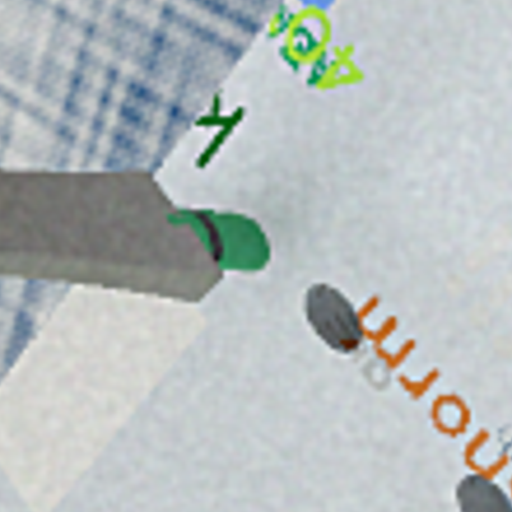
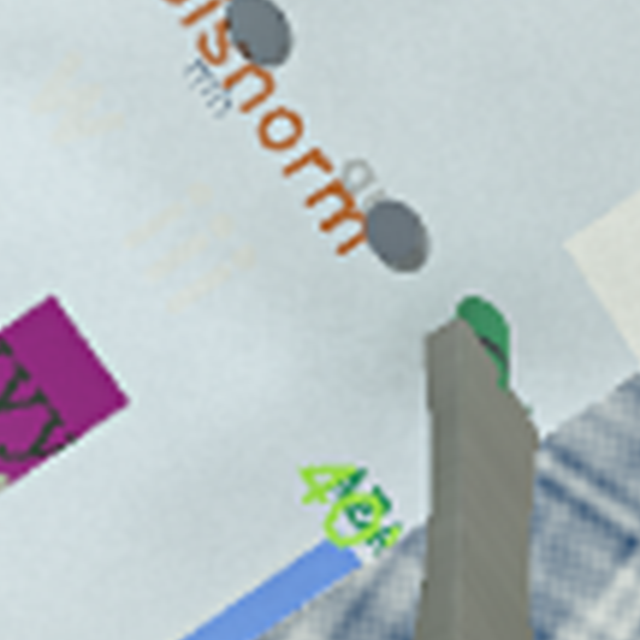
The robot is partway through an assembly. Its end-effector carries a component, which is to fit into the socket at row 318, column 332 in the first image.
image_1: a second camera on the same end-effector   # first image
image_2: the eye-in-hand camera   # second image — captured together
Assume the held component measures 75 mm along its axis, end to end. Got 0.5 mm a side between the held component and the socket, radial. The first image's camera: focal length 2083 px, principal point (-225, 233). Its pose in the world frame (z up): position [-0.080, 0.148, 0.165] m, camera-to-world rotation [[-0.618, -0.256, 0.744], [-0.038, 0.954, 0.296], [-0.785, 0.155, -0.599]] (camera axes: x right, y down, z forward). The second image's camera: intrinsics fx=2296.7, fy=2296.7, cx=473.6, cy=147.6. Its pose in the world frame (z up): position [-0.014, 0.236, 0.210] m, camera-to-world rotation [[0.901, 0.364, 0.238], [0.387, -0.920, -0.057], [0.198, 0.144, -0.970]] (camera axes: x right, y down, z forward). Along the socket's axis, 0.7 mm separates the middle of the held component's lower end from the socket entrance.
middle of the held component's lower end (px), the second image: (482, 325)
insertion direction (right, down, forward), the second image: [-0.20, -0.14, 0.97]
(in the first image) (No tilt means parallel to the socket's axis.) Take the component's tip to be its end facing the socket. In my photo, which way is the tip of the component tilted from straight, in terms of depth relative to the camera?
Away from the camera
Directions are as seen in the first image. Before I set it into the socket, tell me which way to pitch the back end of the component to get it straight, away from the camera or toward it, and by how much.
Away from the camera by 12.6°
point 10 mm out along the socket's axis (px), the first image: (265, 337)
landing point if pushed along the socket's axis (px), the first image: (250, 241)
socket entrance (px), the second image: (397, 236)
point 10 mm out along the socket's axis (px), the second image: (416, 257)
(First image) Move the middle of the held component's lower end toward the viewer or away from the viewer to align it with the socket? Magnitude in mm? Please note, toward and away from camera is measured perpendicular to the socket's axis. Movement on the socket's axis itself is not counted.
toward, 7.1 mm
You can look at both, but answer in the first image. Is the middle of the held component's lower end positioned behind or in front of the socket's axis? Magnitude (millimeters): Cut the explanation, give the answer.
behind, 7.1 mm
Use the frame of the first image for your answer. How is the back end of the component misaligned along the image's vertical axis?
Tilted up
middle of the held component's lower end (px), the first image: (246, 242)
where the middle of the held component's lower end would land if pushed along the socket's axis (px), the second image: (480, 324)
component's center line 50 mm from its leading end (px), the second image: (479, 592)
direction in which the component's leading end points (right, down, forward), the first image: [0.67, 0.05, 0.74]
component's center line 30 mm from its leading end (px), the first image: (72, 228)
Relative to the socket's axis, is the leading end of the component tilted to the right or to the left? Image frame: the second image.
right
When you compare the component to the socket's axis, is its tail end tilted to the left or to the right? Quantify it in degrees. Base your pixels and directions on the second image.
left, 11.7°
